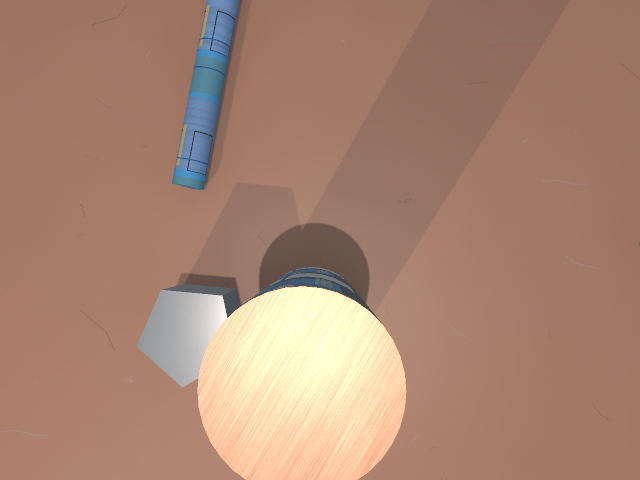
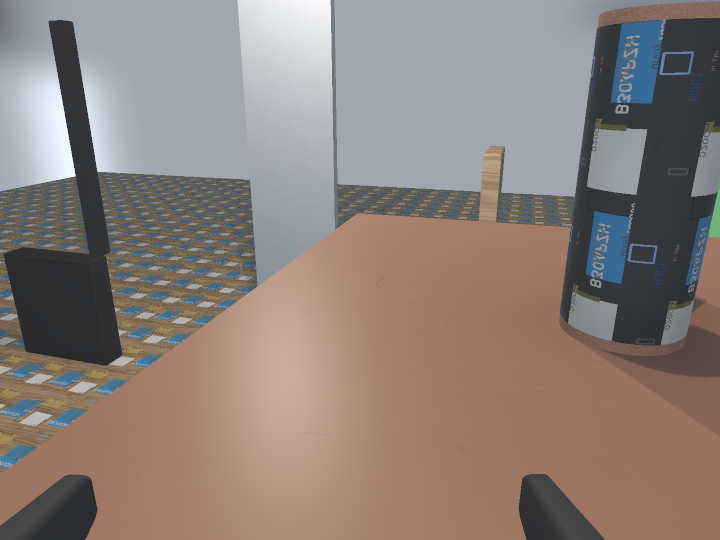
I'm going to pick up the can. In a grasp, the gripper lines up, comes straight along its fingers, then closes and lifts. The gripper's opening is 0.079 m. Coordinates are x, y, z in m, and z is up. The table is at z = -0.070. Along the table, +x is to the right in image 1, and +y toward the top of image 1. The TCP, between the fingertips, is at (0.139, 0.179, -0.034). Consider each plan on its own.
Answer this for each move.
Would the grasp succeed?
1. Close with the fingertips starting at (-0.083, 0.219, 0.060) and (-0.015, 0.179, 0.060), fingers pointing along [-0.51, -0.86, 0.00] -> No.
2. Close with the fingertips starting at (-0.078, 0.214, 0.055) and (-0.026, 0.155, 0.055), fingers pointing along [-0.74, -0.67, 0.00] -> Yes.
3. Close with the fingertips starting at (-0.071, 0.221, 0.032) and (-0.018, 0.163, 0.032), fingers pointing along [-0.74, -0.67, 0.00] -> No.
